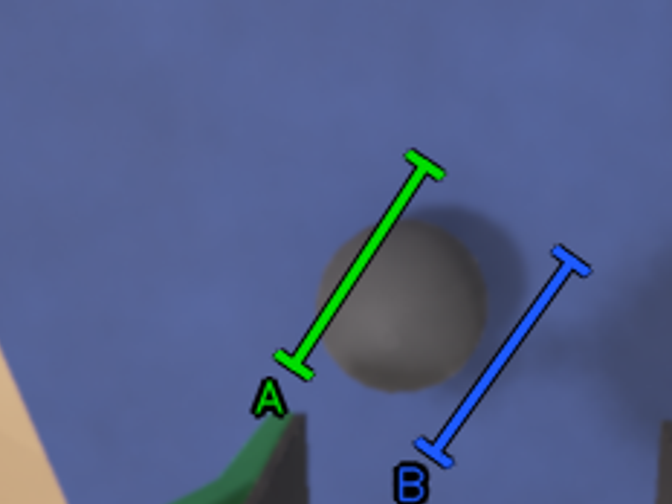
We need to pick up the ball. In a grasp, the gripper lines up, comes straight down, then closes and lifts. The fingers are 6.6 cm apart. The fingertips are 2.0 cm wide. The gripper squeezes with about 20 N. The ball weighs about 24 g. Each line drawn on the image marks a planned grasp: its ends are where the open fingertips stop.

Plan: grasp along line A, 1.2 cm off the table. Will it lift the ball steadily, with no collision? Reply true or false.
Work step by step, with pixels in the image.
Open fingertips: [293, 365] and [425, 164]
Way in: clear.
The fingers overlap it by 3.0 cm from their tips.
Width at the pads: 4.0 cm
Once gripped, the pads press on it about 20° from head-on.
Weight: about 24 g
Center of mass: [403, 303], 1.4 cm horizontally from the middle of where it's gripped
The pads can hold that.
Answer: true
